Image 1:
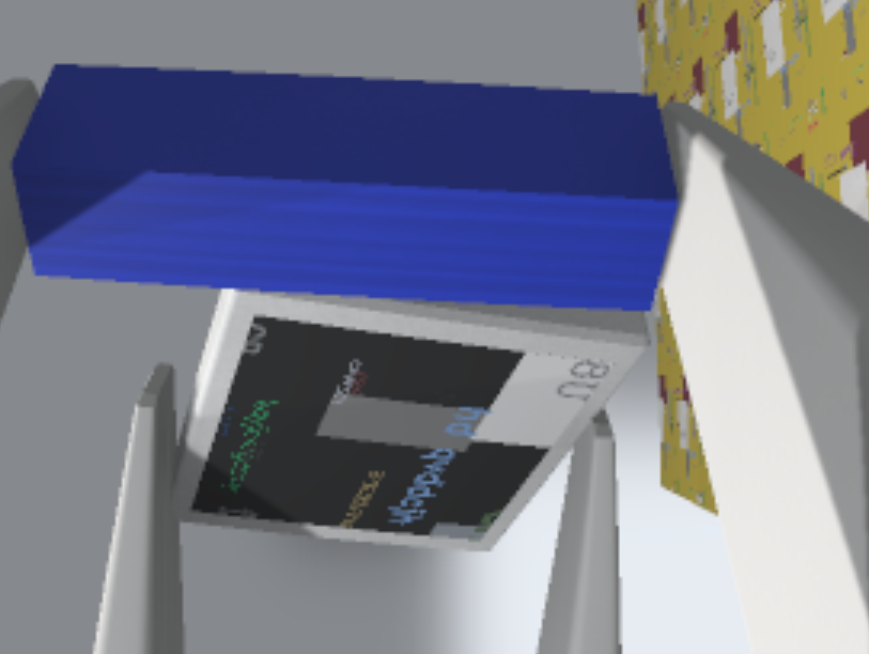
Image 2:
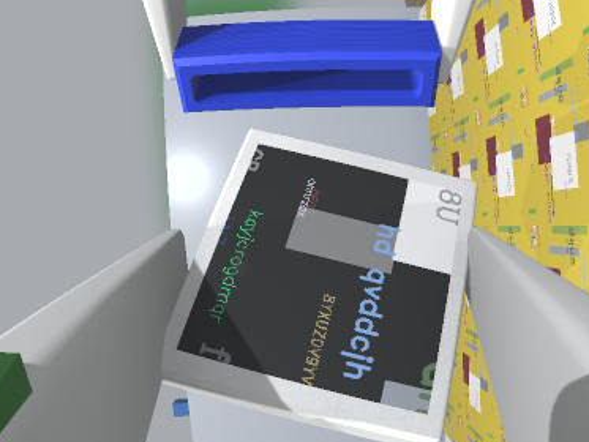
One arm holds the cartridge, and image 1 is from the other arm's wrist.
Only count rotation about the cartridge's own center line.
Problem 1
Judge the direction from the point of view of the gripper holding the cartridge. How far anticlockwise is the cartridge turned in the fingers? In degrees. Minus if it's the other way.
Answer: -5

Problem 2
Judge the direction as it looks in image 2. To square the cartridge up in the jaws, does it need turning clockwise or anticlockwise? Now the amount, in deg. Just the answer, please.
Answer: Anticlockwise, 5°

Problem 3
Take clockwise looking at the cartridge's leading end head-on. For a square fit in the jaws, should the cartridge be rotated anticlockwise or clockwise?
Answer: Clockwise

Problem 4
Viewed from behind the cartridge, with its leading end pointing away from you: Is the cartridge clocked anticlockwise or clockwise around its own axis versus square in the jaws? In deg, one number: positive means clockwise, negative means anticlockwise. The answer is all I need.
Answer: 5
